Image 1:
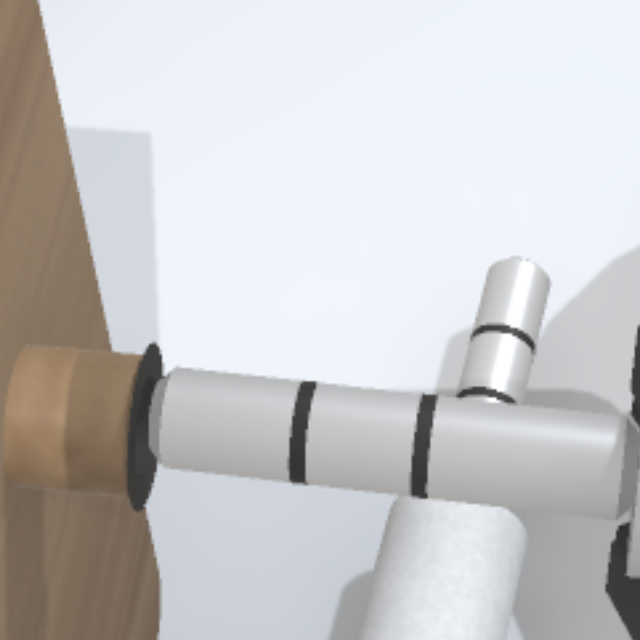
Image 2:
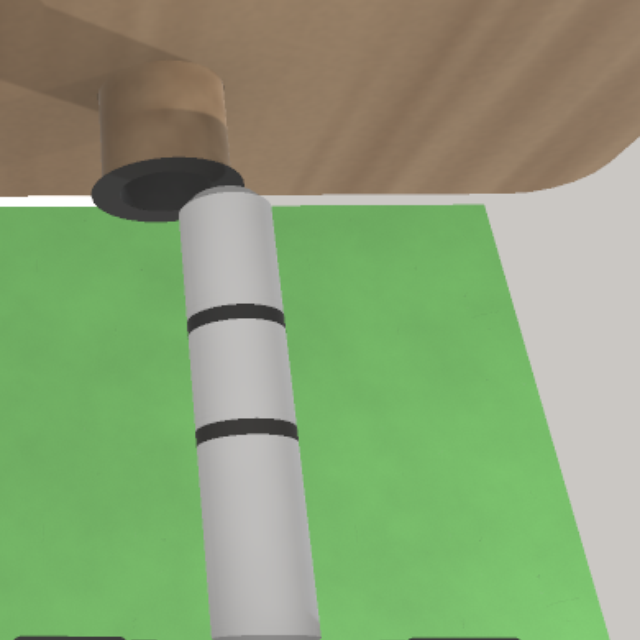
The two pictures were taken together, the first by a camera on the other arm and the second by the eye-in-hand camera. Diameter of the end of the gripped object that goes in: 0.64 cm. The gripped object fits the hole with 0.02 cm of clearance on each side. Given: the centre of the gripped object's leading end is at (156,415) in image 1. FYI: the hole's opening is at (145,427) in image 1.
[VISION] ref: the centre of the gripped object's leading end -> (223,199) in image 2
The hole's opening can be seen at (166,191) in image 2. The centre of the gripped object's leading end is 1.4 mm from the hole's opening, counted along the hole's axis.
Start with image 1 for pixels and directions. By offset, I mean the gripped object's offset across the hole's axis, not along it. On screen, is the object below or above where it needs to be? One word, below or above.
above
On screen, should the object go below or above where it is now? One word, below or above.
below
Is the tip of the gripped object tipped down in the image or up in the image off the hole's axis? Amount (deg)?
up, 1.2°
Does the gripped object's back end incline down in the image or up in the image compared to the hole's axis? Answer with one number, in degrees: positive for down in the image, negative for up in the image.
1.2
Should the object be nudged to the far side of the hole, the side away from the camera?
Yes
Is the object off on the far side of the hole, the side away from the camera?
No
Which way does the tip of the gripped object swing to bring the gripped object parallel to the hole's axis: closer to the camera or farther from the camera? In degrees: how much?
closer, 0.8°
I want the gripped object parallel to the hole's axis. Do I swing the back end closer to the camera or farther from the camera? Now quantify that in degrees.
farther, 0.8°
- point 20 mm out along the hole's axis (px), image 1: (454,455)
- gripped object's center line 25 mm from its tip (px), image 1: (555,460)
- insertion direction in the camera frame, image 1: [-0.99, -0.09, 0.11]
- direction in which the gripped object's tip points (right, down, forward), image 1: [-0.99, -0.10, 0.12]
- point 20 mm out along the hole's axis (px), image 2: (185,469)
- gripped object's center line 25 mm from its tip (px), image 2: (259,567)
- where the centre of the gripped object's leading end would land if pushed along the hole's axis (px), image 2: (222,182)
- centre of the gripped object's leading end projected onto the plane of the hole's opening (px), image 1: (134,413)
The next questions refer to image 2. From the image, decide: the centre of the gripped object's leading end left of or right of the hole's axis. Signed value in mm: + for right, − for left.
3.9
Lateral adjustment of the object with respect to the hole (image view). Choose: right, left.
Left
